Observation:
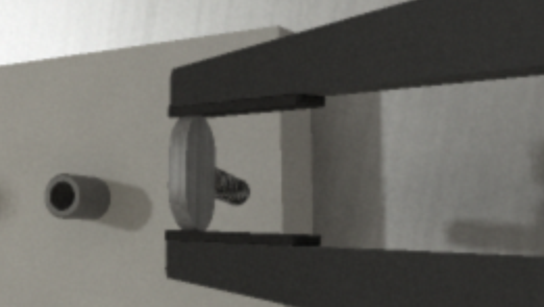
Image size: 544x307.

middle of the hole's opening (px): [62, 195]
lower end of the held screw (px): [237, 192]
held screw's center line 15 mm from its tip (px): [197, 175]
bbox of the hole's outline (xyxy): [49, 181, 74, 210]
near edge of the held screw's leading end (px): [250, 193]
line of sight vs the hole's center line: 32 deg
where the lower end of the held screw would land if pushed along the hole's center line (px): [248, 193]
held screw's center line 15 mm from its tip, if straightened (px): [189, 187]
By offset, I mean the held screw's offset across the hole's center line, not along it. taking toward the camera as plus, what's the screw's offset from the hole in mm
+31.3 mm
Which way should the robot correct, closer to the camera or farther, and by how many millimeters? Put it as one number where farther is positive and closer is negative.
+31.3 mm
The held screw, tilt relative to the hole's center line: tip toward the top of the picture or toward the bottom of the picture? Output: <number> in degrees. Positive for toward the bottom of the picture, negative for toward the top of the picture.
6
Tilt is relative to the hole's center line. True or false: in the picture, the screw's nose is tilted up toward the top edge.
False
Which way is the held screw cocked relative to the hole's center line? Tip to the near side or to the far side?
far side
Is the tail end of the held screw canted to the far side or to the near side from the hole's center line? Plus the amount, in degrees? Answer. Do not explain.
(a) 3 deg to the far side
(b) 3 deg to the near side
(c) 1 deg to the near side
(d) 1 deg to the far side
b
